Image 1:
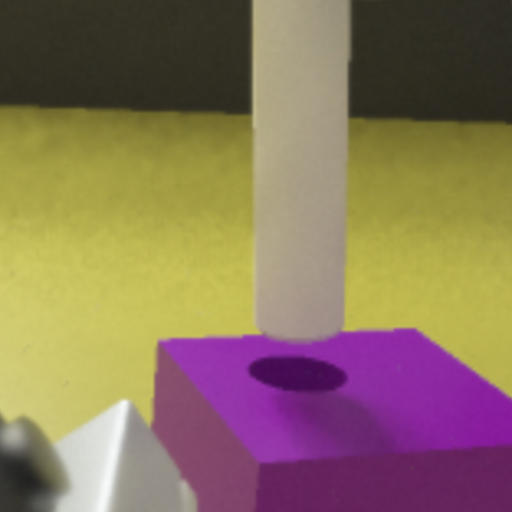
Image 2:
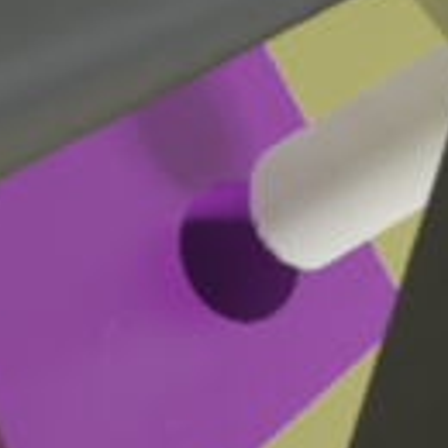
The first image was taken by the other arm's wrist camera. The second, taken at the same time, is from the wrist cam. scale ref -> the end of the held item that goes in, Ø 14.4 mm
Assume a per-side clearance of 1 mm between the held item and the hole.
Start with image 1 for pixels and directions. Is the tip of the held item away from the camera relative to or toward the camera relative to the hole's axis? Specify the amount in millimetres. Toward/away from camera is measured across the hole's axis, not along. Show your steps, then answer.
Image 1: tip at (299, 329), hole at (297, 373)
Image 2: tip at (292, 208), hole at (242, 249)
Let g be the gap along the axis, d the offset away from image 1's camera, and s the offset to the right in image 1
s ≈ -0.4 mm
In image 1 it looks 7.1 mm out along the axis: 0.93 g + 0.36 d = 7.1
In image 2 it looks -0.6 mm across the axis (down is positive): 0.9 d - 0.45 s = -0.6
Solving: g = 8.0 mm, d = -0.9 mm
Answer: toward, 0.9 mm
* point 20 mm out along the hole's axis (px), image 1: (309, 256)
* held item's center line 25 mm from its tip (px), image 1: (300, 177)
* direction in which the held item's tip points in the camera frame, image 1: [0.03, 0.95, 0.31]
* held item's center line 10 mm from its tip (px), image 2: (361, 167)
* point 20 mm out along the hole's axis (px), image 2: (367, 165)
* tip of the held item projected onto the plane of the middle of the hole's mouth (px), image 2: (244, 241)
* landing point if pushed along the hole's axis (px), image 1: (294, 375)
